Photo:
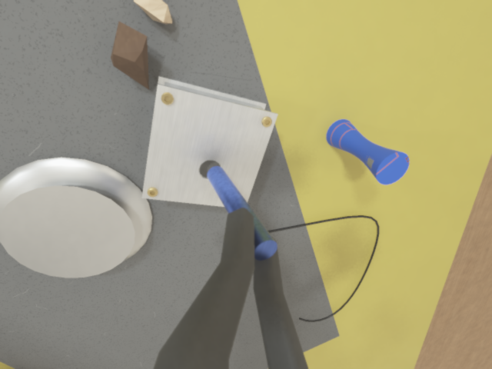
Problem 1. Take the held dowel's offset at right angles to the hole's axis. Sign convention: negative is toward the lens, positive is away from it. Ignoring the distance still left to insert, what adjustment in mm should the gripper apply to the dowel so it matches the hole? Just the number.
1.0
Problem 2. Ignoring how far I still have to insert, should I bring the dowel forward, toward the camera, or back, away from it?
I should bring it back.
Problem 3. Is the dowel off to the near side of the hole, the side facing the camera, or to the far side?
near
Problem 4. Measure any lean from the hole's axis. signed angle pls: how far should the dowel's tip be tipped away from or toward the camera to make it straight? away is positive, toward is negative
+3.2°
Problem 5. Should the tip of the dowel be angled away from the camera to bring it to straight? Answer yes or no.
yes
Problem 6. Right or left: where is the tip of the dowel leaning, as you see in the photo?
left
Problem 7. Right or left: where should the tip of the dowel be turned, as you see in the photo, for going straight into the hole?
right
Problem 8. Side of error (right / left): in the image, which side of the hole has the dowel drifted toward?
Right
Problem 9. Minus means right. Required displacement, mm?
2.5 mm
